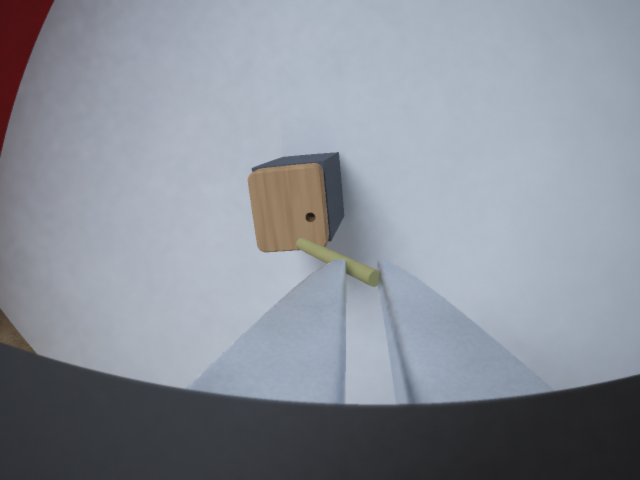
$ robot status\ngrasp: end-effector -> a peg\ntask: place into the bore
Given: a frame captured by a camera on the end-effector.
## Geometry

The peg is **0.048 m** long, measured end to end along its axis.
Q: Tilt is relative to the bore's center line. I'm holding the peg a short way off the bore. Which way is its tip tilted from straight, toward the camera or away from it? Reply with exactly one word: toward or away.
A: away
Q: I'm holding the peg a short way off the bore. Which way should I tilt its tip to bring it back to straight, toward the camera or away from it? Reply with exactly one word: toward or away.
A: toward
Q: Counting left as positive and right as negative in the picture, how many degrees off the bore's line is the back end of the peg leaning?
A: -28°
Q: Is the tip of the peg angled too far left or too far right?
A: Too far left
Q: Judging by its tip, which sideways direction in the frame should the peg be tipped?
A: Right
